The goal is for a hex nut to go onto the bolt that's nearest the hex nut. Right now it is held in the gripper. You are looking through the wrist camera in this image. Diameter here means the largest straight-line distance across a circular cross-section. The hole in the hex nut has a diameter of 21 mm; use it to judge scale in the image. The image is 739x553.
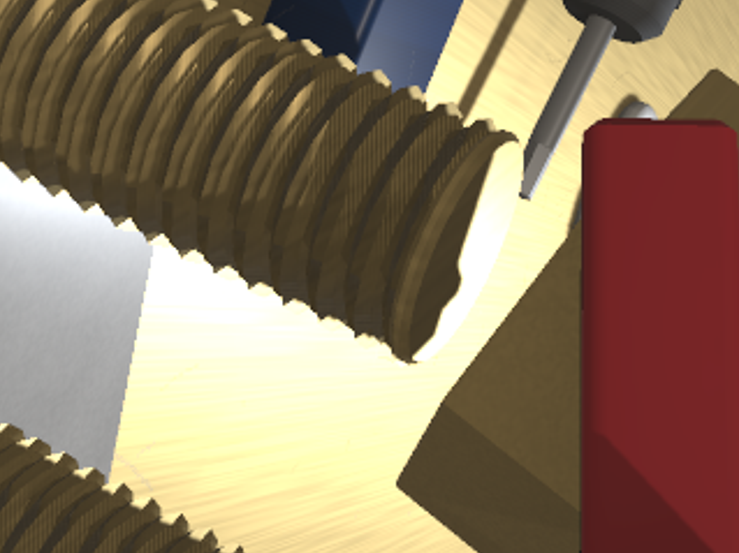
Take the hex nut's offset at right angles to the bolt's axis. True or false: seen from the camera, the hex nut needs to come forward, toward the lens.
False
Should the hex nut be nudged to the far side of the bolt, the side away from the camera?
Yes
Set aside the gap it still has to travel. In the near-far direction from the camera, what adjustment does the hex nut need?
Move it farther from the camera.
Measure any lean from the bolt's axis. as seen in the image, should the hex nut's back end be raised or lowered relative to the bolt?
it should be raised.
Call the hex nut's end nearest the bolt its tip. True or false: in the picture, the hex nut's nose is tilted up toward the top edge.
True
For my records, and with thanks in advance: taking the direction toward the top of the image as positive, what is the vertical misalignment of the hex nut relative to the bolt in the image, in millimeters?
+1 mm
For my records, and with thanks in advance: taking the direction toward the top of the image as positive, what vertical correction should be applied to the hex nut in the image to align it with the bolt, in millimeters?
-1 mm
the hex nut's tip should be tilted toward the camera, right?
no
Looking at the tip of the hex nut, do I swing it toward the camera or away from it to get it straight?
Away
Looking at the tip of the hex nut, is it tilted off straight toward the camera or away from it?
Toward
